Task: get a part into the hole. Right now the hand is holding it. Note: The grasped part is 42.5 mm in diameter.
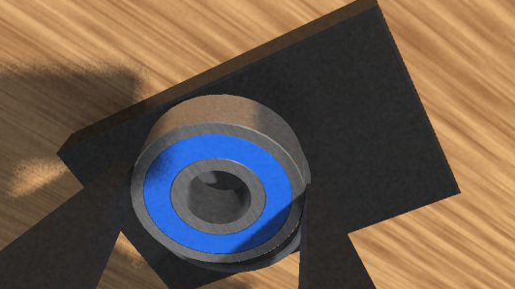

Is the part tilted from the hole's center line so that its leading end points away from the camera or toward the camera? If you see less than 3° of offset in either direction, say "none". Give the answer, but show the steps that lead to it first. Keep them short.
Leading end at (224, 165)
10 mm back along its center line: (220, 188)
If it were straight, that would be at (218, 188)
The difference has a component of 0.6 px toward the camera
At about 3.21 px/mm, that's 0.6 / 3.21 = 0.2 mm
Its rear end leans asin(0.2 / 10) = 1° that way, so its leading end points away from the camera
Answer: none
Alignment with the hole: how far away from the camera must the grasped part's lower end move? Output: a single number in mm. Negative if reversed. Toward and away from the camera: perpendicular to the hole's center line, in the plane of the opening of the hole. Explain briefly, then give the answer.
Leading end at (224, 165), hole at (227, 211)
Gap along the axis ≈ 1.1 mm
Pushed straight in, it lands at (224, 163)
Its miss has a component of 46.3 px toward the camera
Scale that way ≈ 2.91 px/mm
Offset = 46.3 / 2.91 = 15.9 mm
Answer: 15.9
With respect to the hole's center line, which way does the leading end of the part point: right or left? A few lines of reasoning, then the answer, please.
Leading end at (224, 165)
10 mm back along its center line: (220, 188)
If it were straight, that would be at (218, 188)
The difference has a component of 1.7 px right
At about 4.02 px/mm, that's 1.7 / 4.02 = 0.4 mm
Its rear end leans asin(0.4 / 10) = 2° that way, so its leading end points left
Answer: left
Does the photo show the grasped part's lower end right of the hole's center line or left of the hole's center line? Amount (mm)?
left, 3.8 mm
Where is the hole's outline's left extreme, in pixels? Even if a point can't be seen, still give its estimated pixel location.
(152, 195)
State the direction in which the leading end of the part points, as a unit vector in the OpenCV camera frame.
[-0.02, -0.46, 0.89]
